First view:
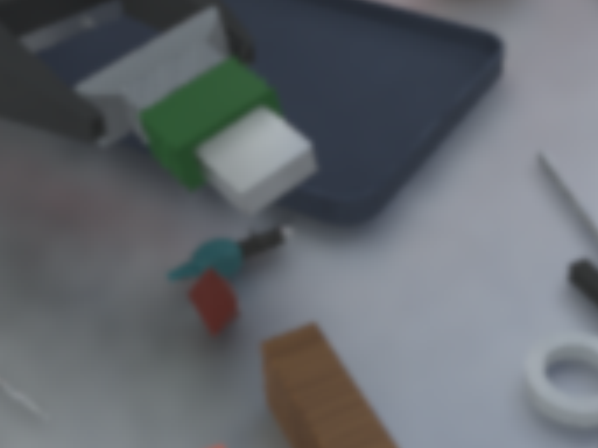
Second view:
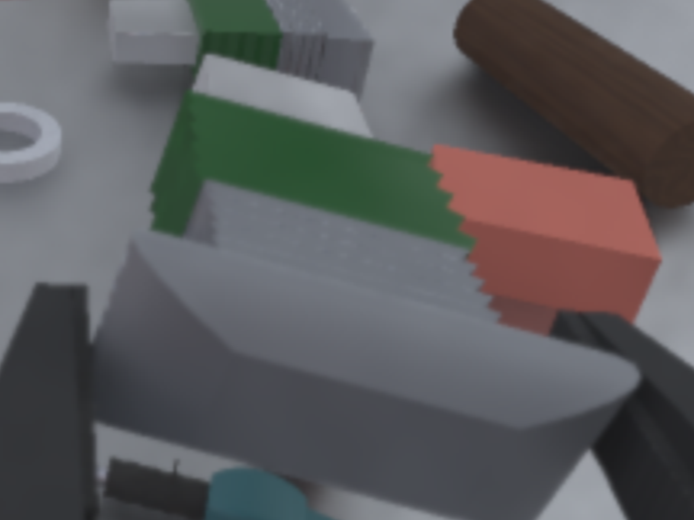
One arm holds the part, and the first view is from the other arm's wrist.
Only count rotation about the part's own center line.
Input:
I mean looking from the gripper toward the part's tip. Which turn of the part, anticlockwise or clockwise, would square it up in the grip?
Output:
anticlockwise

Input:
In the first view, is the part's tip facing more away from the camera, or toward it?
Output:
toward

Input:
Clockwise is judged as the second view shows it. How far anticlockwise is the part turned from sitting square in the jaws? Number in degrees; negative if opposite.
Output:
-11.2

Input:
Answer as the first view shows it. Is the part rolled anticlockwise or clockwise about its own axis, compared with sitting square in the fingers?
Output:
anticlockwise
